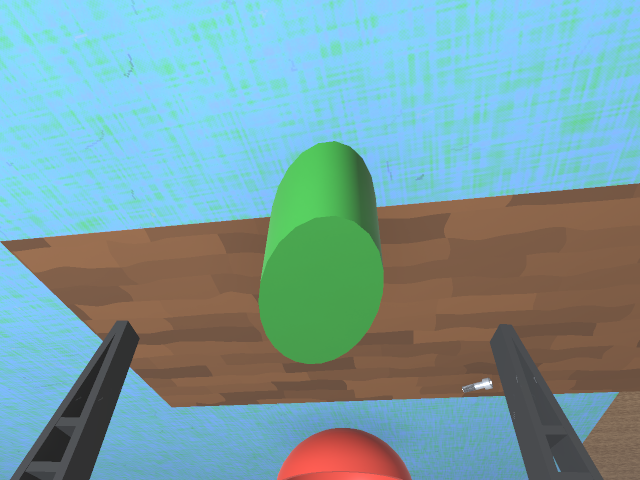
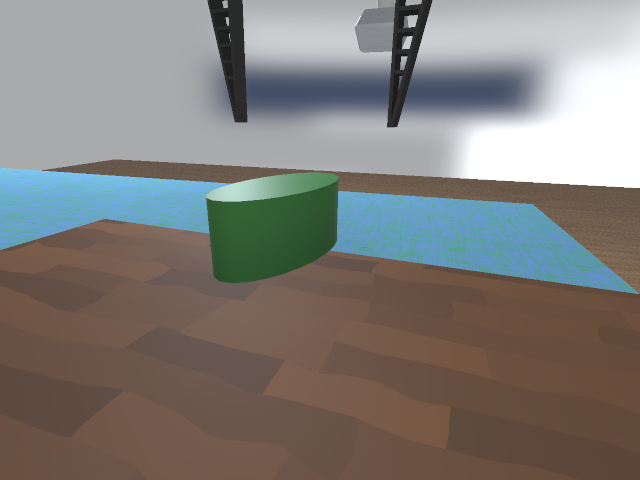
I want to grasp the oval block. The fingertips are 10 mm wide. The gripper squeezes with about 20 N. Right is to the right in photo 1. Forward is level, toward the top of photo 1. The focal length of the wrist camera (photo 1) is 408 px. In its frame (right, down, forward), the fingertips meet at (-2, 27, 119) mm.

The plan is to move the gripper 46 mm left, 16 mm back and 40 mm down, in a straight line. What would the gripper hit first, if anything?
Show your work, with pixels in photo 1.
Path of the gripper's tip: (311, 331) to (197, 260)
Height above the table: 75 mm to 35 mm
After 53 mm, a finger hits the oval block at (353, 262).
Answer: The oval block
